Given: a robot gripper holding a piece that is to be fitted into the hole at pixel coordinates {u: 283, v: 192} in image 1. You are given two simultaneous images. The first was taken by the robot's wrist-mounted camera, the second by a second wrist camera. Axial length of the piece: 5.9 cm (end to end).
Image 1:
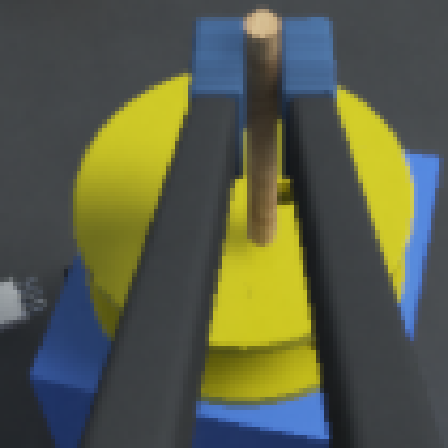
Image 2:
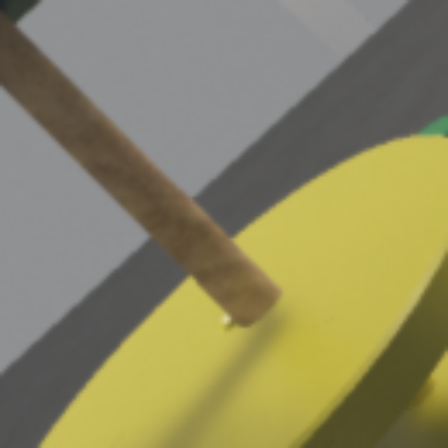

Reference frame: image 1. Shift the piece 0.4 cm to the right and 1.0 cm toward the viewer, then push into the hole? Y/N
No. That move goes the wrong way. Shift the piece 0.4 cm to the right and 1.0 cm away from the viewer. Then push it straight in.
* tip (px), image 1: (261, 234)
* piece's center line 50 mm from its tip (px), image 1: (262, 64)
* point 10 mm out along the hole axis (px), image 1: (282, 162)
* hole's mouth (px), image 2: (240, 310)
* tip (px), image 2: (261, 308)
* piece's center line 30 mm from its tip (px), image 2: (27, 74)
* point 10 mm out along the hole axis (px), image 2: (165, 237)
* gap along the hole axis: 0.2 cm
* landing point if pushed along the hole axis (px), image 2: (274, 321)
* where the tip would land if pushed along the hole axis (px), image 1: (262, 239)
